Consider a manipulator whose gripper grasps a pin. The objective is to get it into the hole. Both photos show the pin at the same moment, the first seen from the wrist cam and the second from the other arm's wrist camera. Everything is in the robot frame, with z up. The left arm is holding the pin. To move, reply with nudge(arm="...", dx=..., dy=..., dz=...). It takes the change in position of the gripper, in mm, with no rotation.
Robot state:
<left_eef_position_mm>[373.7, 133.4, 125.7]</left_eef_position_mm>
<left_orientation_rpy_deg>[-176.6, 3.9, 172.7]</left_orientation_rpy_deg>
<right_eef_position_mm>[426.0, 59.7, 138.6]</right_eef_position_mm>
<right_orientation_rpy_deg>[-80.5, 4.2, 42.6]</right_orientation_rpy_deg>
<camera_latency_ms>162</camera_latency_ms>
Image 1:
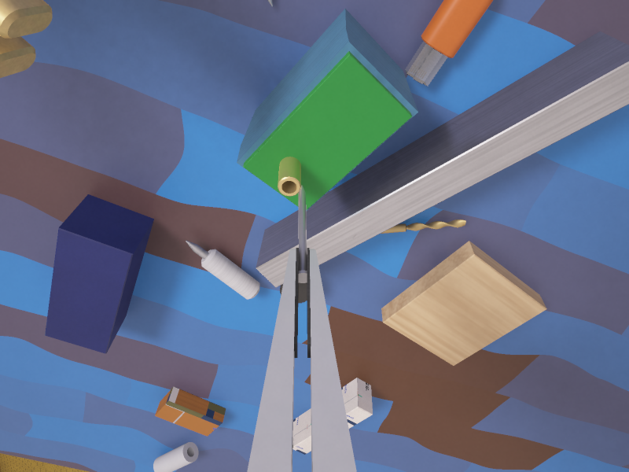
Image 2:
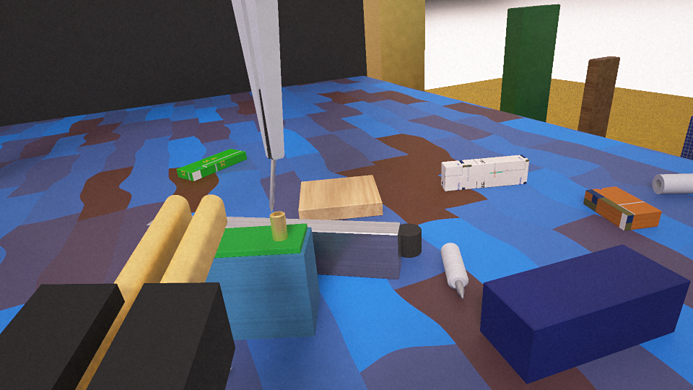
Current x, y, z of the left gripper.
[373.7, 133.4, 125.7]

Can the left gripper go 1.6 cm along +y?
nudge(arm="left", dx=0.0, dy=16.0, dz=0.0)
